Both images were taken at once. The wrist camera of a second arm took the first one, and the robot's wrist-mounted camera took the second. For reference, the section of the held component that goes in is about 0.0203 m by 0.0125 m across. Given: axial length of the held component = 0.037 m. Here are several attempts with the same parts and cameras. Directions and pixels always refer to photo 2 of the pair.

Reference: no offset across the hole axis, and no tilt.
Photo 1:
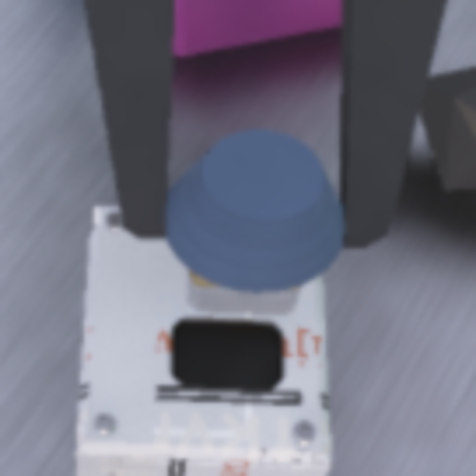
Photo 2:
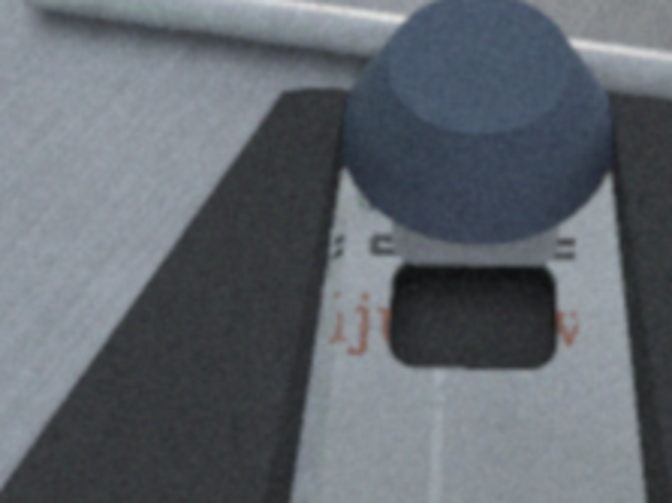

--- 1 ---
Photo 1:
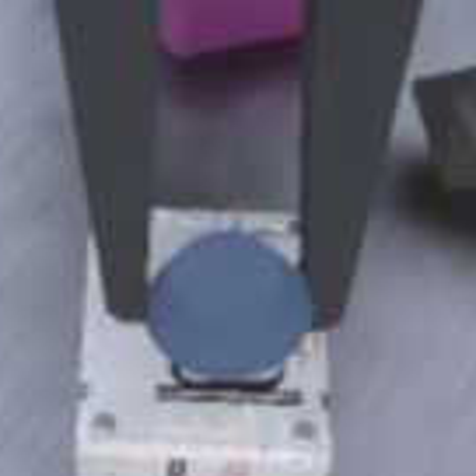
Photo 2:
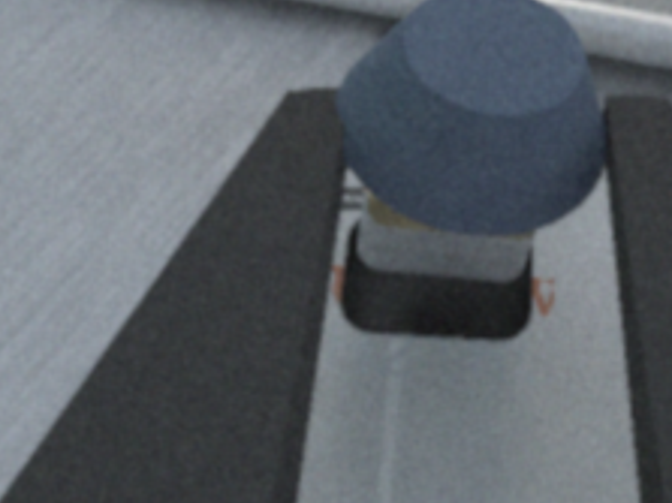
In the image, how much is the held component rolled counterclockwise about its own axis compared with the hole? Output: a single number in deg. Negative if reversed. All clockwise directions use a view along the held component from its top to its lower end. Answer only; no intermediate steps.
1
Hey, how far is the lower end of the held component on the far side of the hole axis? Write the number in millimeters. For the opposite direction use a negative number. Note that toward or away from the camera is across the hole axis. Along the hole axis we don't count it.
2.8
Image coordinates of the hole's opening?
(438, 274)

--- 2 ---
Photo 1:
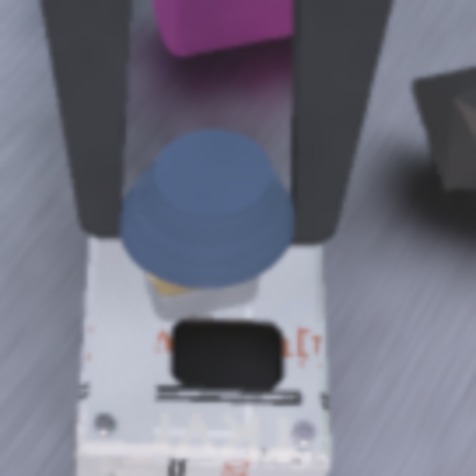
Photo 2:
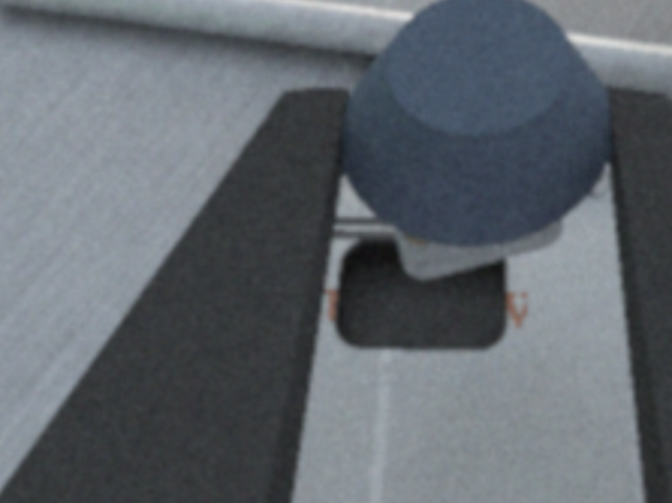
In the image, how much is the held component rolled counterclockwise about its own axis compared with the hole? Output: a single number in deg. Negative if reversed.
17
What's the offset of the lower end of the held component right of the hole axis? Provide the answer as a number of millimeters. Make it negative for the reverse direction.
7.3
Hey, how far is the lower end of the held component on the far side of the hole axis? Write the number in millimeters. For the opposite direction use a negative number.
-2.2
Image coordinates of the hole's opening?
(422, 293)

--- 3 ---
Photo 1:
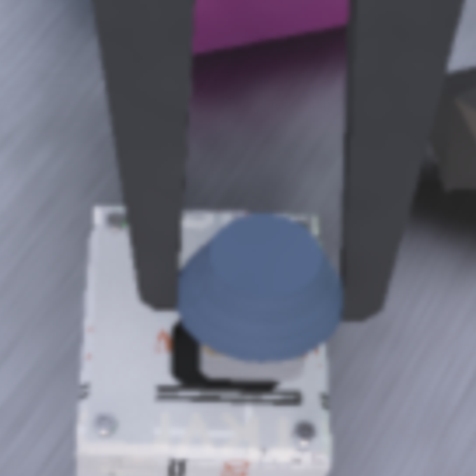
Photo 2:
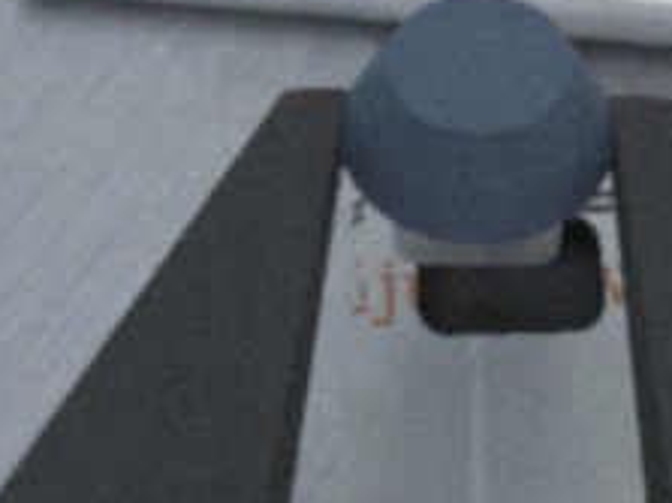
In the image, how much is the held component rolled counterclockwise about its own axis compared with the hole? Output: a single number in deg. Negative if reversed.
-1
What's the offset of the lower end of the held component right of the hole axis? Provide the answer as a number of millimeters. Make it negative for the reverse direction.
-4.1
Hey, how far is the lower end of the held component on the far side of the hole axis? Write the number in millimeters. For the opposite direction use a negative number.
3.6
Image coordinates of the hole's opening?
(510, 272)
